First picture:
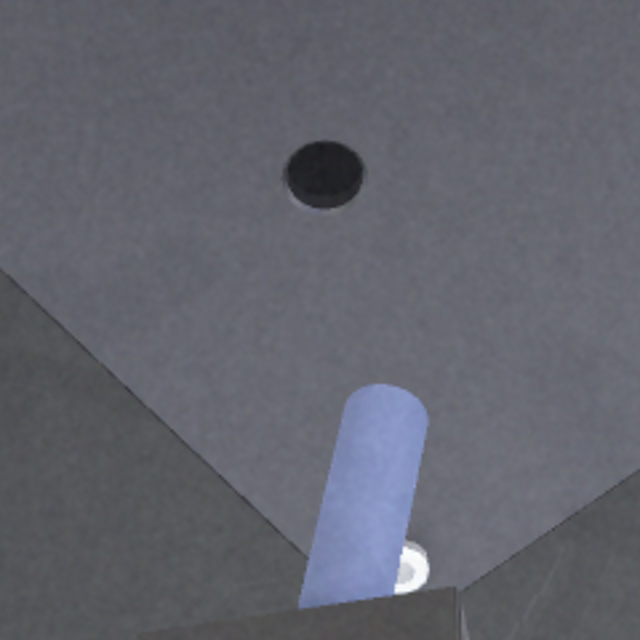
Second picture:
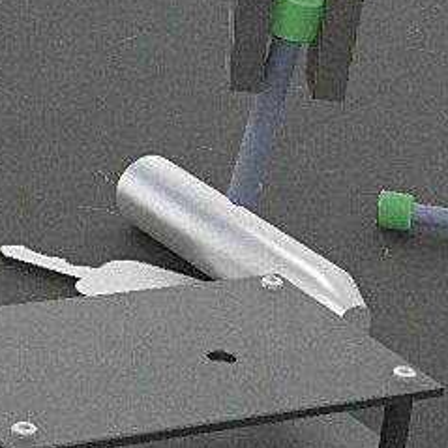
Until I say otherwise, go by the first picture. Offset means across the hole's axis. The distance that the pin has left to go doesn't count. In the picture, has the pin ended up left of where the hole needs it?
No
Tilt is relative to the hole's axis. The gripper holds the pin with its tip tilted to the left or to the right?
The tip is tilted to the right.
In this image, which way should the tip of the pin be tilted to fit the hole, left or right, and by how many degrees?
Left, 10 degrees
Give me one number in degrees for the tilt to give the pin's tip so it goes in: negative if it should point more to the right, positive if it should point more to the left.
+10°
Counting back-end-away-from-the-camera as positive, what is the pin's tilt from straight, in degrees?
8 degrees
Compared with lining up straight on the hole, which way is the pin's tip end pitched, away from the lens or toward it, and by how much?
Toward the lens, 8°
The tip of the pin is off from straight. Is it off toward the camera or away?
toward
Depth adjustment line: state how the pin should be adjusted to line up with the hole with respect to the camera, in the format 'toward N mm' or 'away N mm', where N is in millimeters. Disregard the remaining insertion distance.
away 0.8 mm
